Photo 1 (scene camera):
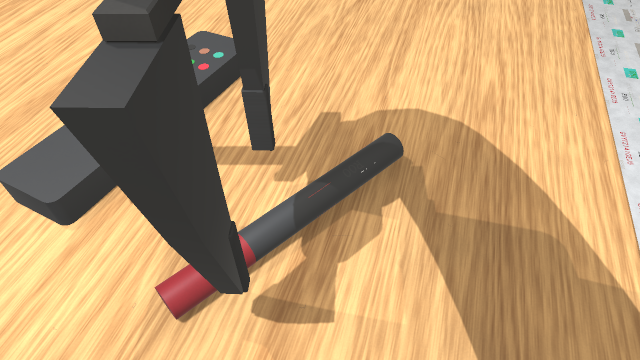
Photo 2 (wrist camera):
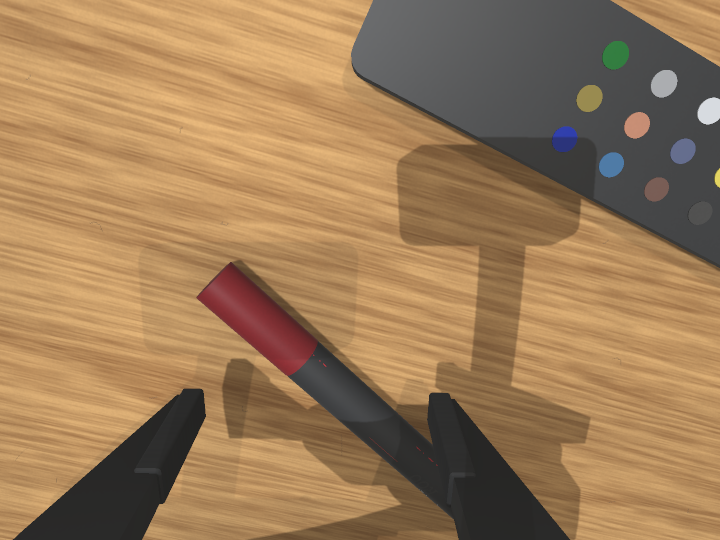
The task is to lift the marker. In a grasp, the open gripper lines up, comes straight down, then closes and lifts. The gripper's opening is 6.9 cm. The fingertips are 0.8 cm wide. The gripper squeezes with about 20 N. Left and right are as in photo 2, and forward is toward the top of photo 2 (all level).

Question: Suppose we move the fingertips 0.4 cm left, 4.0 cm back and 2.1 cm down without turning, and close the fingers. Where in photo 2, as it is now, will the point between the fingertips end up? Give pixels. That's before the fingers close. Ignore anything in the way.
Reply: (314, 462)

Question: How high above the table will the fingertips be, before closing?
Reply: 0.8 cm

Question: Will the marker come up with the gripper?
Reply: No

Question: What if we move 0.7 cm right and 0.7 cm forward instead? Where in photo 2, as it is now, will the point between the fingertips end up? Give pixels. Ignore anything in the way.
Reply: (339, 385)
